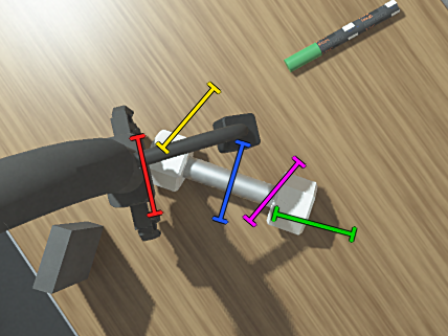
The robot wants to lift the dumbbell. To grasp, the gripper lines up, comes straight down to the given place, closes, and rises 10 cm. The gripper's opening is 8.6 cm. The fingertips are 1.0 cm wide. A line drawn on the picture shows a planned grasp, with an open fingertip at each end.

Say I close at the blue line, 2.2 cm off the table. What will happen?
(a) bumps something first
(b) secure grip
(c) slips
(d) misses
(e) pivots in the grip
b
